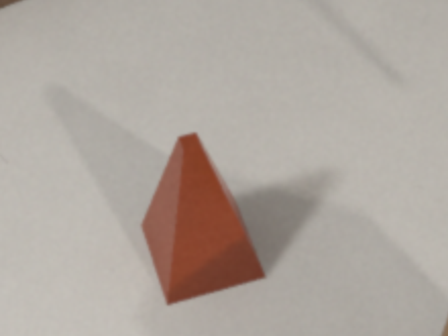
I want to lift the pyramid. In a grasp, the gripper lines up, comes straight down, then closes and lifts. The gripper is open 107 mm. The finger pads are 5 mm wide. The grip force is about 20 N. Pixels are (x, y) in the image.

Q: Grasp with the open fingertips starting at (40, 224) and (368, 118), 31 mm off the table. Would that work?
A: Yes
